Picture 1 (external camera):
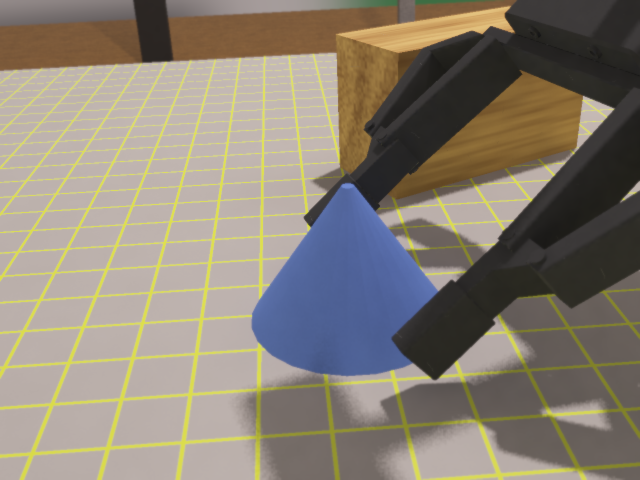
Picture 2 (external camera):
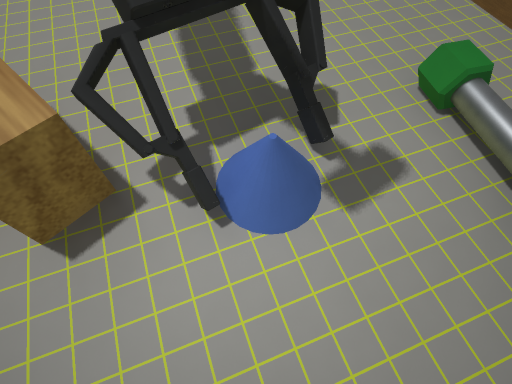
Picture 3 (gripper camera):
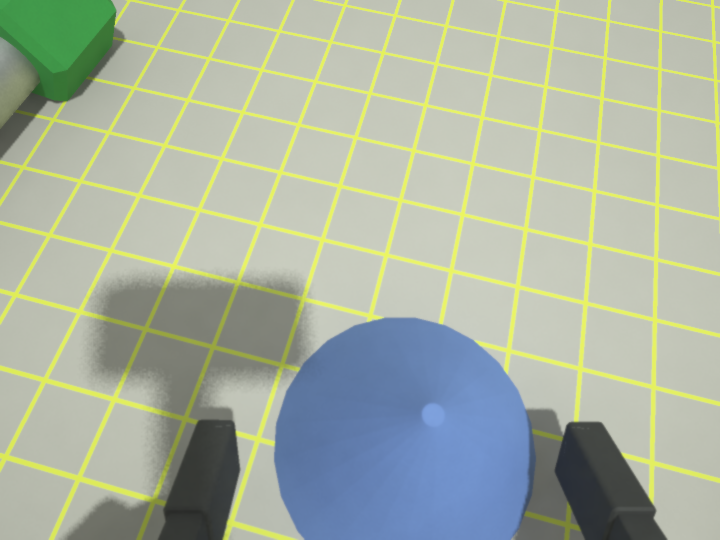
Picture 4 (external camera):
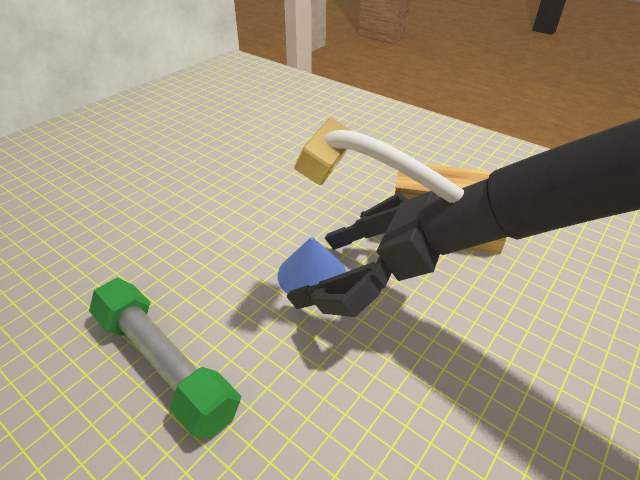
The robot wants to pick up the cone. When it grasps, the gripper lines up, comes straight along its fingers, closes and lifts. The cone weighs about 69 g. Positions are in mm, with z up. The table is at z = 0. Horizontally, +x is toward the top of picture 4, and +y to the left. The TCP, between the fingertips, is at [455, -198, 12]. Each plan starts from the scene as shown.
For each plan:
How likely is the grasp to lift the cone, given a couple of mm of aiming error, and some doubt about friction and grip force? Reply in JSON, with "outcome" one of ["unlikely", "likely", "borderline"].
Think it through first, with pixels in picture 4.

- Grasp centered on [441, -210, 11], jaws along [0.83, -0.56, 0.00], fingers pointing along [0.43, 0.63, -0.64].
Open fingertips: [301, 306] and [346, 256]
Their height above the table: 11 mm
Way in: clear.
The fingers overlap it by 8 mm from their tips.
They meet a corner or a slope.
That's too steep for friction to hold.
Answer: {"outcome": "unlikely"}

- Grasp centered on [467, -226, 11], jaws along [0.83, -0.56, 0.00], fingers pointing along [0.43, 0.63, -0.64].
Open fingertips: [317, 286] and [359, 240]
Their height above the table: 11 mm
Way in: a finger hits the cone at [318, 286].
Answer: {"outcome": "unlikely"}
